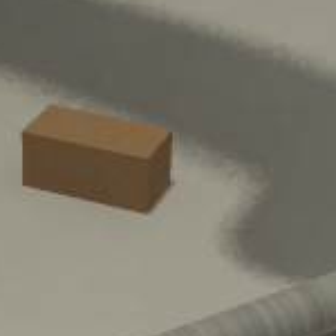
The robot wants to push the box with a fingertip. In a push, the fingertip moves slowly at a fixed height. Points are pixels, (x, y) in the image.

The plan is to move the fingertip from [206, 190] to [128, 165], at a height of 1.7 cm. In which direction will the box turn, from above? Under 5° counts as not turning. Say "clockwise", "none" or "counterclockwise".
none
